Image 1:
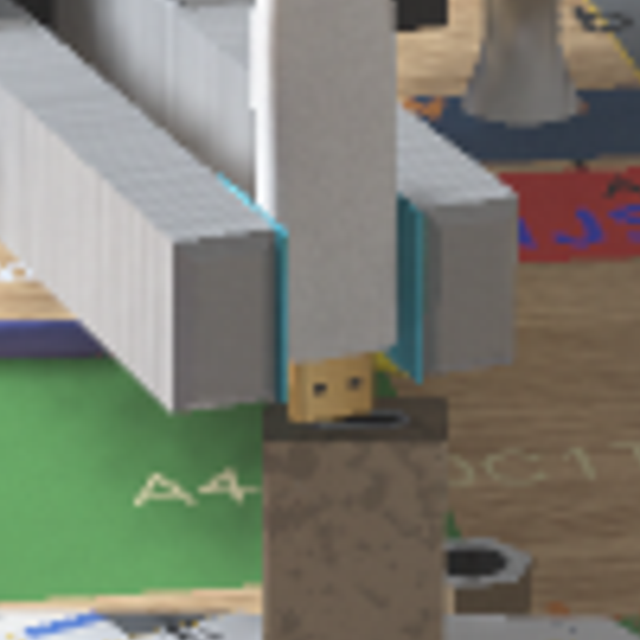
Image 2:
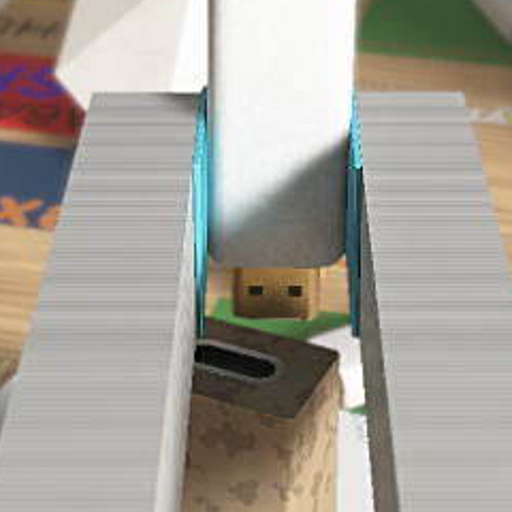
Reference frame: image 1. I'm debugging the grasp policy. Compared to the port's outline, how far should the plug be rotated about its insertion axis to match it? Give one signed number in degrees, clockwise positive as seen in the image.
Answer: 24°

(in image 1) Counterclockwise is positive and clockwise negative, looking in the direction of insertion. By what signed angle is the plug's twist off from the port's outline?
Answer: +24°

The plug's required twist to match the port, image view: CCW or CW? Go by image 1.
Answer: CW

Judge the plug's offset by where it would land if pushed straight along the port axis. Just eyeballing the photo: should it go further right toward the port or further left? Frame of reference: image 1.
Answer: It should go further right.

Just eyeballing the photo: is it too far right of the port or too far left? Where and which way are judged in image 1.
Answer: It's too far left.

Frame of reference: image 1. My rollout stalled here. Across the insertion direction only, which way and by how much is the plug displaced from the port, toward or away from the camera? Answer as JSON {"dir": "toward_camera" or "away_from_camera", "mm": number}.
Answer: {"dir": "toward_camera", "mm": 5.3}
